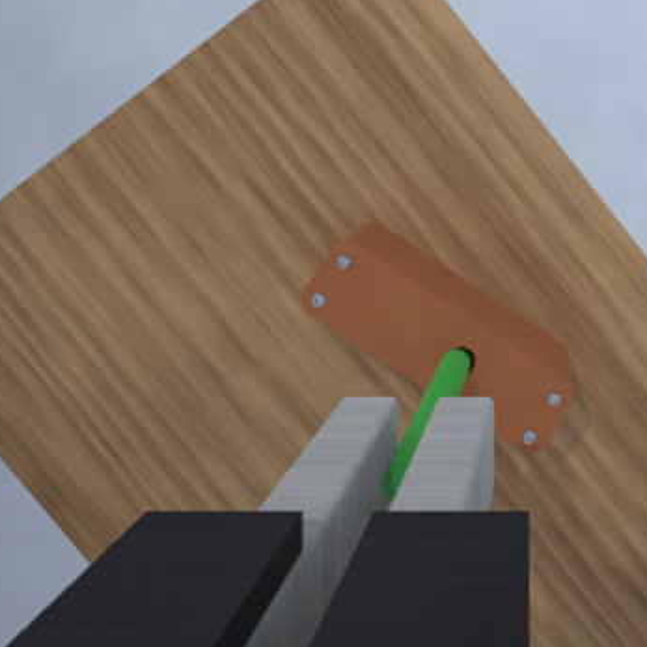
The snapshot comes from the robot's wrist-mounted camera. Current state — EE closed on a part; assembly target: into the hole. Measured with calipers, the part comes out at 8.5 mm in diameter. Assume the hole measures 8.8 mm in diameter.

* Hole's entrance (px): (461, 361)
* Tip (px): (455, 363)
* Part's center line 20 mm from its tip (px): (443, 392)
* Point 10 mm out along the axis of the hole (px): (456, 375)
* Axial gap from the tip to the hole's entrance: 1.0 mm
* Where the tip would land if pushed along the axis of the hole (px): (456, 361)
